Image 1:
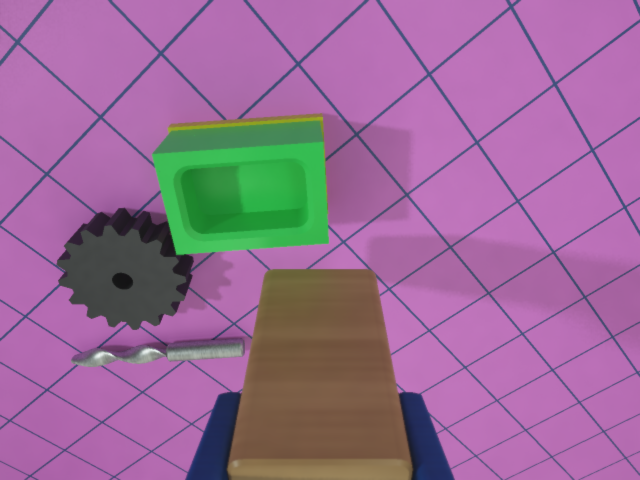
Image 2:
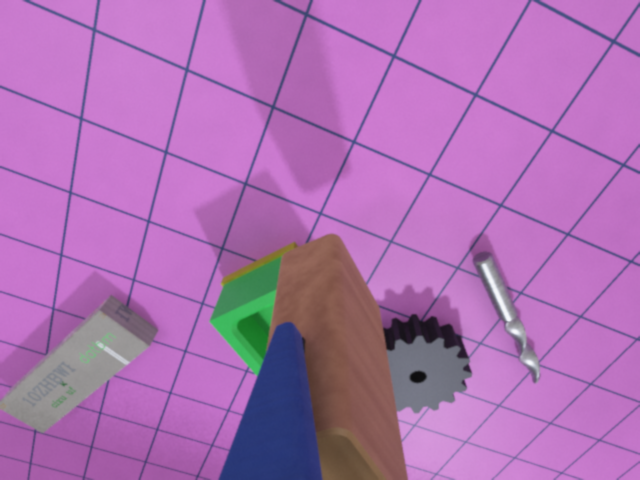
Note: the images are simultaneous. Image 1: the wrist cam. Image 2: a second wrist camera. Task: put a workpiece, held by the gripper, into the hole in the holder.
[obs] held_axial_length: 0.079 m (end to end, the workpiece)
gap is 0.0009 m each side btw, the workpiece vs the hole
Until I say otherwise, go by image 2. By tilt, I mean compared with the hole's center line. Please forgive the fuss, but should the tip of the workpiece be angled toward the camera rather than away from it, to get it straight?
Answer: No

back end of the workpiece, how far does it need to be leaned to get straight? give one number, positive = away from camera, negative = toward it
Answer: -2°

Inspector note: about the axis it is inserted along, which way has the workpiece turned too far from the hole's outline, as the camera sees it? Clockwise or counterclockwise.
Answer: clockwise

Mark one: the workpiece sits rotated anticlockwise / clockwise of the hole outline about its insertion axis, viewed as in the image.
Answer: clockwise

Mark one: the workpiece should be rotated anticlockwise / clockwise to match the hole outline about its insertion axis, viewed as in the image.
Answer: anticlockwise

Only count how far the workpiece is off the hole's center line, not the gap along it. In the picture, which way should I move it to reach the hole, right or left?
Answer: left

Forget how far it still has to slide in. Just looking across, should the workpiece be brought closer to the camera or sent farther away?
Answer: farther away

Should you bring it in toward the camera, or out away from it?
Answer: Out away from it

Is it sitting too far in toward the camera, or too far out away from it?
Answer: Too far in toward the camera
